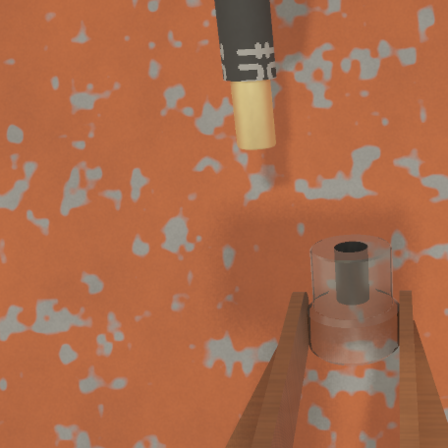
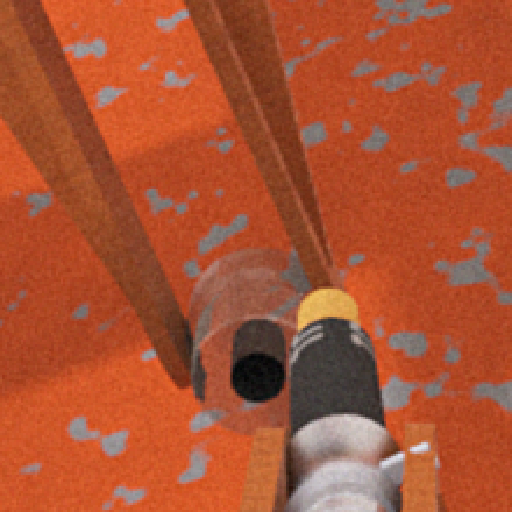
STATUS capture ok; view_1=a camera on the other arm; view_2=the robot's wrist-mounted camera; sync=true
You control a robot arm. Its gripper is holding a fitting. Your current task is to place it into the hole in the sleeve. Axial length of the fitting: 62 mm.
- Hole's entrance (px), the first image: [350, 246]
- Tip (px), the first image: [257, 146]
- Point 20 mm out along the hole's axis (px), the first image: [347, 154]
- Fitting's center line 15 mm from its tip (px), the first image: [248, 61]
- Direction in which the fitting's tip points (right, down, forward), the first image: [0.03, 0.93, 0.36]
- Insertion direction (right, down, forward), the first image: [0.02, 0.94, 0.35]
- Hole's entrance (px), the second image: [258, 377]
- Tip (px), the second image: [328, 316]
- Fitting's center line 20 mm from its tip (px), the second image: [334, 386]
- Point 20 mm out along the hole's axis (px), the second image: [255, 444]
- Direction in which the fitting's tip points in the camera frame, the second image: [-0.12, -0.36, 0.92]
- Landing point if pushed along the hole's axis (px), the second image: [324, 245]
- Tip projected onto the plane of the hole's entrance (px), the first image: [268, 270]

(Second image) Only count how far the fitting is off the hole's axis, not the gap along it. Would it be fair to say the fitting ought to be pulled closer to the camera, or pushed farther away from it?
pushed
